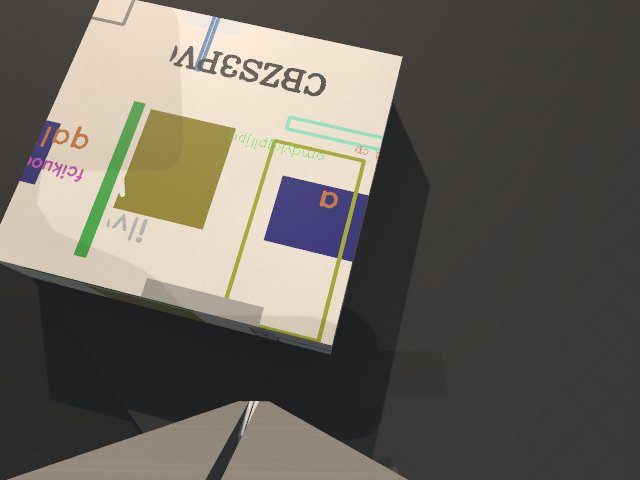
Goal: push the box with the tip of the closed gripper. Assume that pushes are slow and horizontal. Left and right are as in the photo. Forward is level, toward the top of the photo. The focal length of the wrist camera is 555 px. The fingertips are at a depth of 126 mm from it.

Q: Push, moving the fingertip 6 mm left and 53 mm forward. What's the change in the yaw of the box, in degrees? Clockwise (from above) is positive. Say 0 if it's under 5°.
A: -11

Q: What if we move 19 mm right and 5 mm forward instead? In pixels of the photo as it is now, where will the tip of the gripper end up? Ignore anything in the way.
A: [337, 404]

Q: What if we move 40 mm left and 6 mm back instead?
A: [76, 457]
